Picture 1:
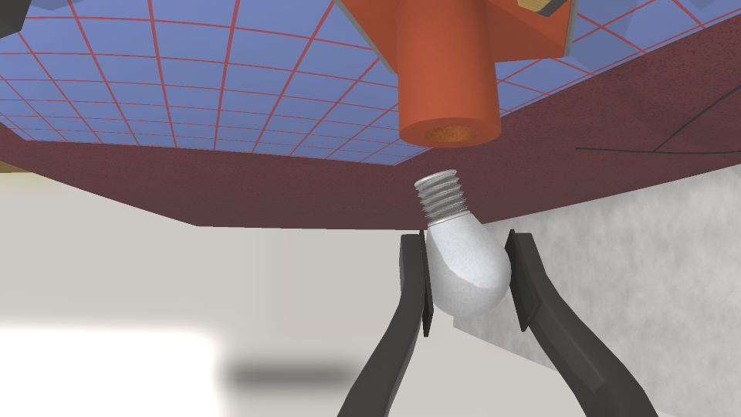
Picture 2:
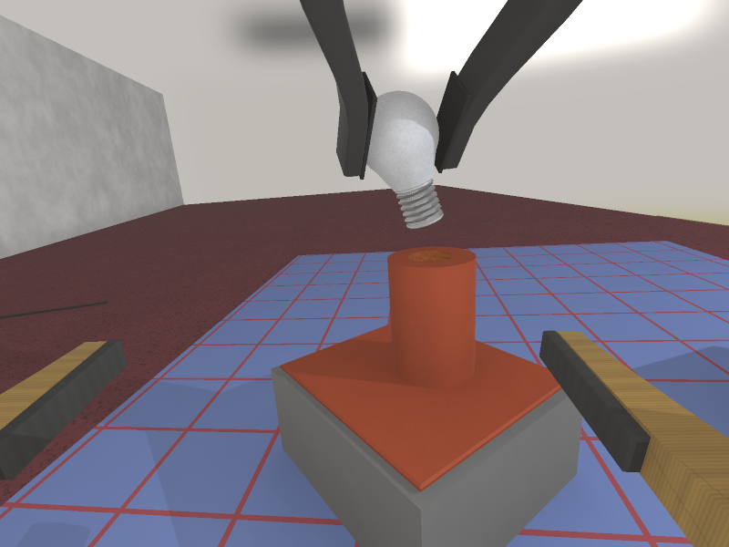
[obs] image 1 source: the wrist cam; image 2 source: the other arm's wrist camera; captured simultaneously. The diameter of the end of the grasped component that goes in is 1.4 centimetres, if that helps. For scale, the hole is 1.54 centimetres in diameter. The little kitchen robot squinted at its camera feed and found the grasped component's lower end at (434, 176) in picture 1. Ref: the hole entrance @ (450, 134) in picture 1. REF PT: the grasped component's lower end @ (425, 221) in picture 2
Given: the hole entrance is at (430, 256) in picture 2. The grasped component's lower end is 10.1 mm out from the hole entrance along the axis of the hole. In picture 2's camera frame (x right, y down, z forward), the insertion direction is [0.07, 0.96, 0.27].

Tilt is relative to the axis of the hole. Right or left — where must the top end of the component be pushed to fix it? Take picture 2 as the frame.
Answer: It must be pushed to the right.

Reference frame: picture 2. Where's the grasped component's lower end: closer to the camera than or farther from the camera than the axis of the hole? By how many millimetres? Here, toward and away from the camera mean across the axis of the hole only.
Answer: Farther, 11.0 mm

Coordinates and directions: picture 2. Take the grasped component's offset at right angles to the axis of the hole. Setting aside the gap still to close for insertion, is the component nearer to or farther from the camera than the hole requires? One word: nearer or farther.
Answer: farther

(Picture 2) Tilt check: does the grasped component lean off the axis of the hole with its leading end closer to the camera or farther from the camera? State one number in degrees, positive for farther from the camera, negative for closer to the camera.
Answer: 7

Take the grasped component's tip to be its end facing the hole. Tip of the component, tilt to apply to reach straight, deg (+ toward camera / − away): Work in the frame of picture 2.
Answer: 7°

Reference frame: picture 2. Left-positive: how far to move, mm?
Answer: -1.7 mm

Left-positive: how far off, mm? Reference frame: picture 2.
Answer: 1.7 mm
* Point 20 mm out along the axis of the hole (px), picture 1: (452, 204)
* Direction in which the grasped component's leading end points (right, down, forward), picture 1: [-0.30, -0.95, 0.12]
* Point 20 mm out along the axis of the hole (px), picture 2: (429, 195)
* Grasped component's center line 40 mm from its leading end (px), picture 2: (387, 106)
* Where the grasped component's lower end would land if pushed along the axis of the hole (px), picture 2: (425, 248)
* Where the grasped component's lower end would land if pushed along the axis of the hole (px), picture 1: (433, 144)

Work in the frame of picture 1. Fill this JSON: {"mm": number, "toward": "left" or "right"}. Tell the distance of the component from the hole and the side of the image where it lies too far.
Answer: {"mm": 5.0, "toward": "left"}

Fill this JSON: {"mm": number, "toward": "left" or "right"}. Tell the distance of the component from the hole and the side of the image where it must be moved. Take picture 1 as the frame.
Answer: {"mm": 5.0, "toward": "right"}
